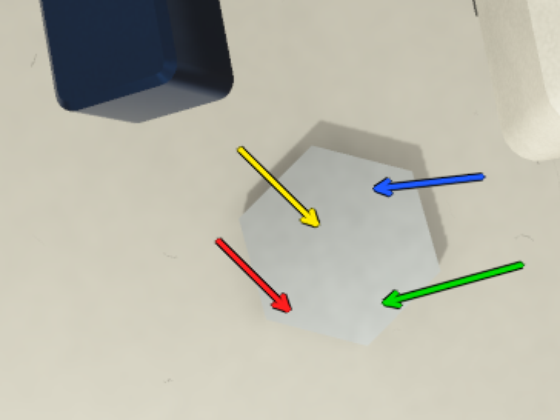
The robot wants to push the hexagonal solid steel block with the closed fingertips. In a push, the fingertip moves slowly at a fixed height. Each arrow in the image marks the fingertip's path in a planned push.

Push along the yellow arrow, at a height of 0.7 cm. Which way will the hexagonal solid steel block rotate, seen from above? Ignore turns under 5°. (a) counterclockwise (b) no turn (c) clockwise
b
